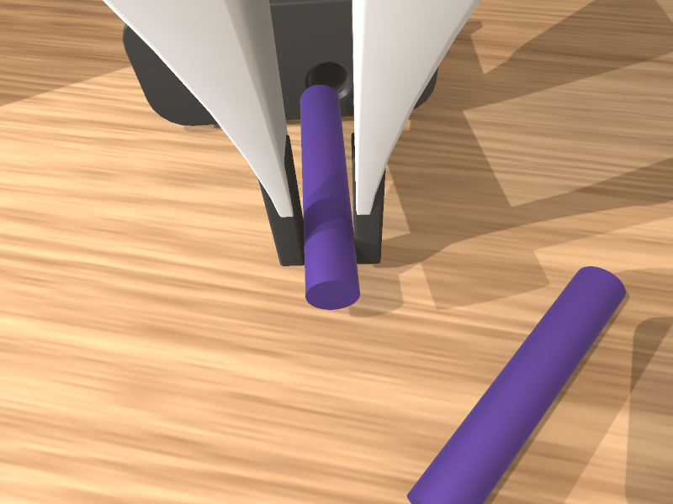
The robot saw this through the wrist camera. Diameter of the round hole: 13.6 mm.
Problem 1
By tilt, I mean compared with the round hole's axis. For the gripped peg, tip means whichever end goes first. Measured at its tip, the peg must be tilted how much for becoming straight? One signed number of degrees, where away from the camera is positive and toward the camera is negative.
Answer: -3°
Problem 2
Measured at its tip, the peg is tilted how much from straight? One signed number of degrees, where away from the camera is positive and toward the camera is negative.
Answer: +3°
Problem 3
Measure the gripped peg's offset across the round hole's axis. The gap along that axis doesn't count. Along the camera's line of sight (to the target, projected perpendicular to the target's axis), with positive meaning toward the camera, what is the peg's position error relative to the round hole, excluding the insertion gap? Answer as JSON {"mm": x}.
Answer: {"mm": -4}
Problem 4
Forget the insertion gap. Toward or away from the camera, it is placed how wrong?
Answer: Too far away from the camera
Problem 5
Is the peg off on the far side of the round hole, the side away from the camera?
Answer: Yes
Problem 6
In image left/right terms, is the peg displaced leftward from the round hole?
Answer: Yes
